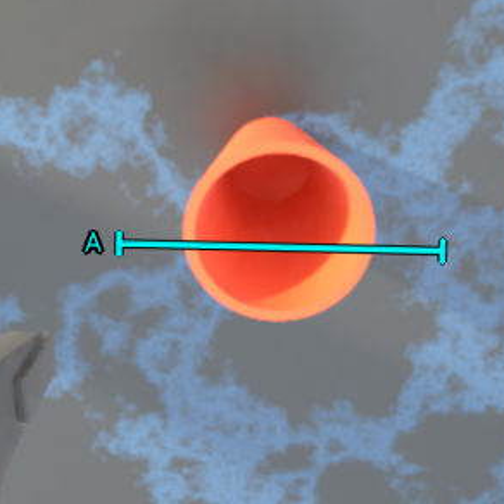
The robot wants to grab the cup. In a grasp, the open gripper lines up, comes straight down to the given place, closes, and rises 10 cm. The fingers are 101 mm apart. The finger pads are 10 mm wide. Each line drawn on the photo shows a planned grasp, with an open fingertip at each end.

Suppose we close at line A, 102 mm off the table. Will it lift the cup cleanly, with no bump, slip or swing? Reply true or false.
false
